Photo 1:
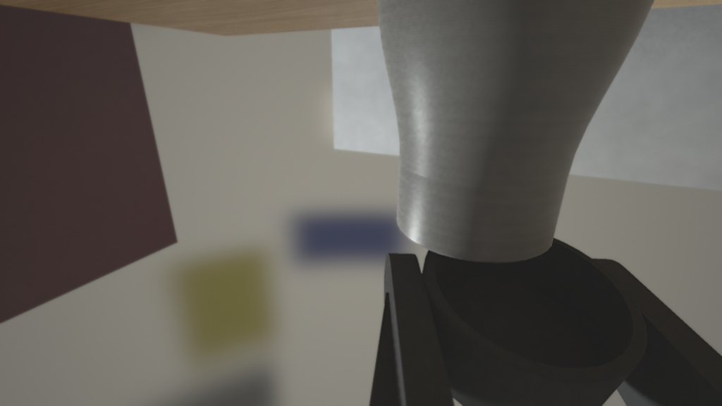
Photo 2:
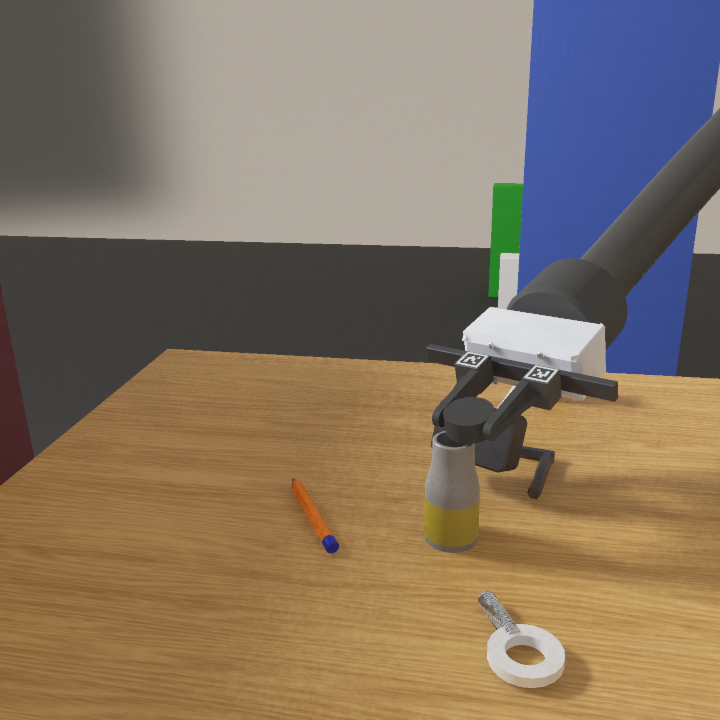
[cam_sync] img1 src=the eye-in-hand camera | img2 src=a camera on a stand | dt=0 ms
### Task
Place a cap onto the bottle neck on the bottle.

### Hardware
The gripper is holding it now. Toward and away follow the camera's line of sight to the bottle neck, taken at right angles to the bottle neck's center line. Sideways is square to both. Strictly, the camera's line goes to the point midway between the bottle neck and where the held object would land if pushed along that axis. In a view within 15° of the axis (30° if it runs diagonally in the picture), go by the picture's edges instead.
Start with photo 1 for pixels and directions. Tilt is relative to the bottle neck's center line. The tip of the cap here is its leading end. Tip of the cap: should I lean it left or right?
Left.
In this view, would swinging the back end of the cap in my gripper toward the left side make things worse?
Yes
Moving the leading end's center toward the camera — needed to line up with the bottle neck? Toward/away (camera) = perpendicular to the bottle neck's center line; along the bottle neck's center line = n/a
No
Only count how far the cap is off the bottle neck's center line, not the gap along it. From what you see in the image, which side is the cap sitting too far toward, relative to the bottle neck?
The right
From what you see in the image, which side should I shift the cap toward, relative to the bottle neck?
The left
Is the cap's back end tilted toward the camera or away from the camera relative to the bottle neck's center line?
Away
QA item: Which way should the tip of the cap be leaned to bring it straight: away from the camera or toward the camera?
The tip should be leaned 10° away from the camera.
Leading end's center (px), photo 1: (525, 281)
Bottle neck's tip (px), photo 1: (469, 226)
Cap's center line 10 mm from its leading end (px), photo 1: (506, 325)
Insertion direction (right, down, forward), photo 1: [0.01, -0.93, -0.36]
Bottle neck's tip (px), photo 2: (453, 439)
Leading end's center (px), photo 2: (470, 429)
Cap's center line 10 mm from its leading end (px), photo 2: (469, 415)
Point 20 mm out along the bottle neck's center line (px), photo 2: (454, 408)
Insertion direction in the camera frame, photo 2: [0.02, 0.93, 0.36]
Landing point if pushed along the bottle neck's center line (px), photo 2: (470, 435)
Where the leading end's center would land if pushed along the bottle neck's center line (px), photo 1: (530, 255)
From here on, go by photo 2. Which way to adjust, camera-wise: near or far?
Near.
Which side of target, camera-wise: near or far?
Far.
